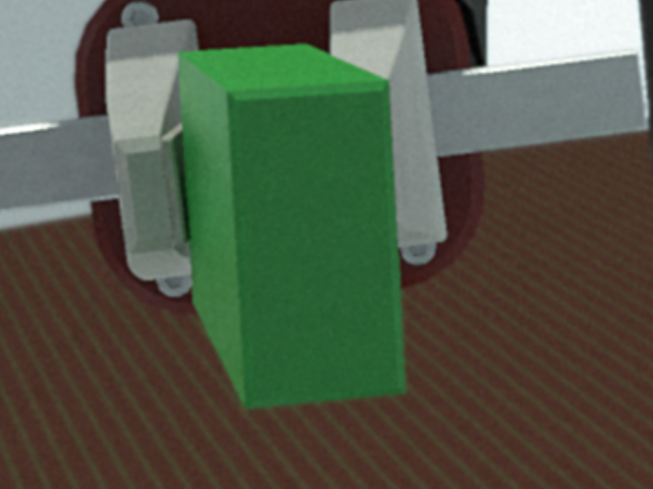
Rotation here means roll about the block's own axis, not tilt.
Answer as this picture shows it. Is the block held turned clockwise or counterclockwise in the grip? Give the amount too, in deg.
4° clockwise
